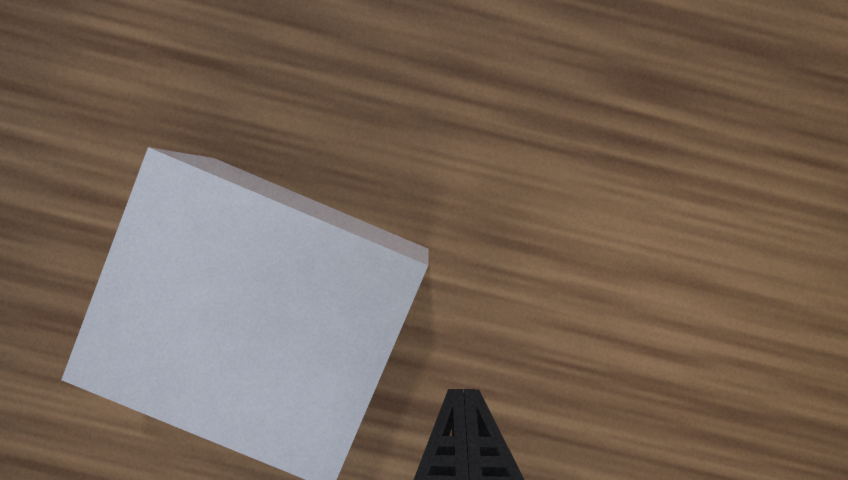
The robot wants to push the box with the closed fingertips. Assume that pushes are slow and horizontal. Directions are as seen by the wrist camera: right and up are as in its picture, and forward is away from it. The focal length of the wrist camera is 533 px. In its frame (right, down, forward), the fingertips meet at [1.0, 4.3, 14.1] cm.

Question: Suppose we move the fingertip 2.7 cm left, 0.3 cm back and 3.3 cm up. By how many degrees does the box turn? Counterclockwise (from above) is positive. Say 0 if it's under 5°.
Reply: 14
